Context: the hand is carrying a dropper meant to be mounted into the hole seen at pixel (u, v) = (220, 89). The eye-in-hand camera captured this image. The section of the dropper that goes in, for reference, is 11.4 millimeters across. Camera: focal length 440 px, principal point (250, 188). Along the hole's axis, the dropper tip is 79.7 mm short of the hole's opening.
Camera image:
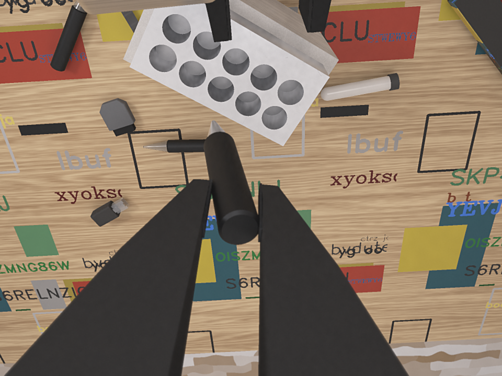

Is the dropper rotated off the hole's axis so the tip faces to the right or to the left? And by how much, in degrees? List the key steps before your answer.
Tip at (213, 122)
50 mm back along its center line: (226, 174)
If it were straight, that would be at (206, 176)
The difference has a component of 19.5 px to the right
At about 2.7 px/mm, that's 19.5 / 2.7 = 7.2 mm
Its rear end leans asin(7.2 / 50) = 8° that way, so its tip points to the left
=> 8 degrees left

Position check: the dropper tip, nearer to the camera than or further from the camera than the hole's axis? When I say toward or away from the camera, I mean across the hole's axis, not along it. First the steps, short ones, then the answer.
Tip at (213, 122), hole at (220, 89)
Gap along the axis ≈ 79.7 mm
Pushed straight in, it lands at (220, 70)
Its miss has a component of 18.2 px nearer to the camera
Scale that way ≈ 1.55 px/mm
Offset = 18.2 / 1.55 = 11.7 mm
=> nearer

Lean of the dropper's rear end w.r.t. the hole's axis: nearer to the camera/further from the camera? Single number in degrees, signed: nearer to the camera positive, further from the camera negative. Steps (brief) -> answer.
If it were straight, the dropper would be seen about 24° from end-on
It's seen about 23° from end-on
Its rear end leans 24 - 23 = 1° nearer to the camera, so its tip points further from the camera
=> 1

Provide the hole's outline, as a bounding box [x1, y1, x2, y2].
[207, 76, 234, 101]

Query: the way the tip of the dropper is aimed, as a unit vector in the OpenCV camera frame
[-0.17, -0.51, 0.84]

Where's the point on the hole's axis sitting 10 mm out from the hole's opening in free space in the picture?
(220, 94)

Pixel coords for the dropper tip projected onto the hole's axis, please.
(214, 145)
